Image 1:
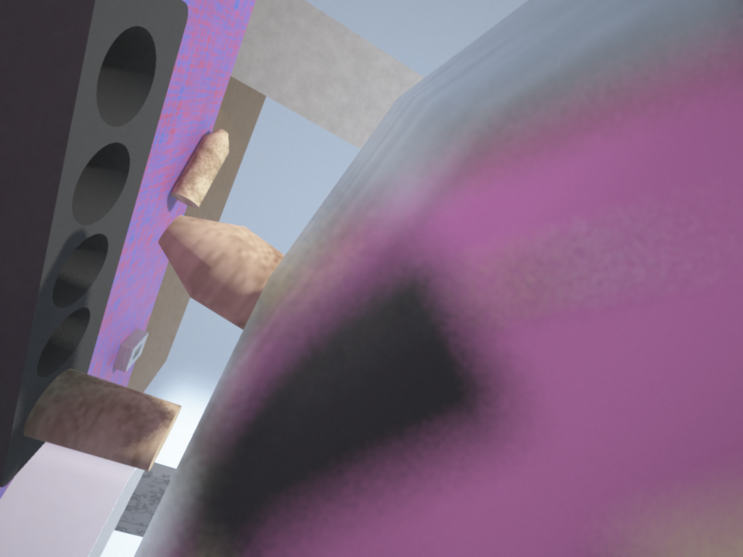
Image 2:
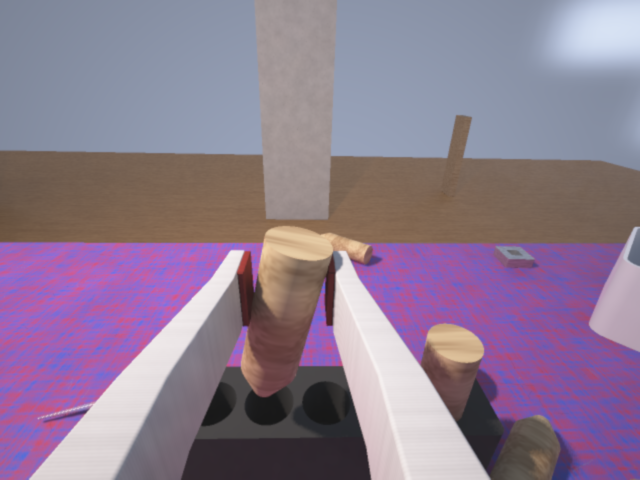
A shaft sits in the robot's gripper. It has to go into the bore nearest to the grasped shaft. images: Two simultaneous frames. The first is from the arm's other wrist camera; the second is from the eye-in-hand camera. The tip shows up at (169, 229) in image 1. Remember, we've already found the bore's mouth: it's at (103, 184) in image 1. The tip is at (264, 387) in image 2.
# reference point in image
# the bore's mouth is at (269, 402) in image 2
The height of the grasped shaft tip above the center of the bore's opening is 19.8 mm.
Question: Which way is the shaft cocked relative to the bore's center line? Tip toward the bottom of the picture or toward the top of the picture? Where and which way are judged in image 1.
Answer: up

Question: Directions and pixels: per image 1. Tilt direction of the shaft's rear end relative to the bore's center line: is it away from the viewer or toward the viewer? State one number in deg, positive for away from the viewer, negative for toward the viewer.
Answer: +6

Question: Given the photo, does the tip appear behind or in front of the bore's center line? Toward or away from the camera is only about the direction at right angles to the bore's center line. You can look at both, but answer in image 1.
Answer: in front

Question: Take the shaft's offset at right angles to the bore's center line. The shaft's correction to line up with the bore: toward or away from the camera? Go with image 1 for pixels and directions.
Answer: Away
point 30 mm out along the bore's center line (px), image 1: (220, 237)
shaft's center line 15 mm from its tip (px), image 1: (224, 265)
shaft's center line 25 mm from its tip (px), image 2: (274, 343)
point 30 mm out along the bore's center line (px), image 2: (266, 354)
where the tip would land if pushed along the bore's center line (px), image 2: (266, 418)
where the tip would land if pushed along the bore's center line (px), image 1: (83, 190)

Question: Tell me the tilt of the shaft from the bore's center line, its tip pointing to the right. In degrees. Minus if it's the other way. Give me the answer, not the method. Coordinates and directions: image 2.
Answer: -12
